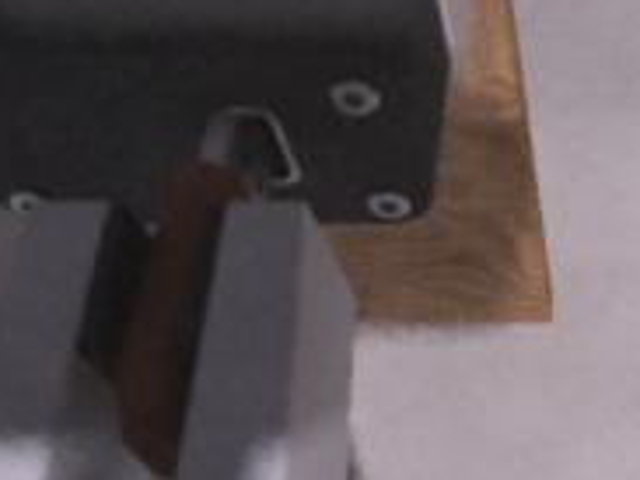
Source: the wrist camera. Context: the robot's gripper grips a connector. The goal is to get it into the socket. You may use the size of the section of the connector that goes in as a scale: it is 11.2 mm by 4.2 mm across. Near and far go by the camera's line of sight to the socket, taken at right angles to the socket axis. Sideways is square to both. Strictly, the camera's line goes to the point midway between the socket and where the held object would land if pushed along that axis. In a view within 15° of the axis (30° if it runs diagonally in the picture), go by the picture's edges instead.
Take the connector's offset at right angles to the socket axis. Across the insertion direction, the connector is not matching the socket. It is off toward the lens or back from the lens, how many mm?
Toward the lens, 3.6 mm.
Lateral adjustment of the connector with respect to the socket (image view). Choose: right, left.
Right
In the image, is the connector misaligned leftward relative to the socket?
Yes
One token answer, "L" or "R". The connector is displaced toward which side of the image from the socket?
L
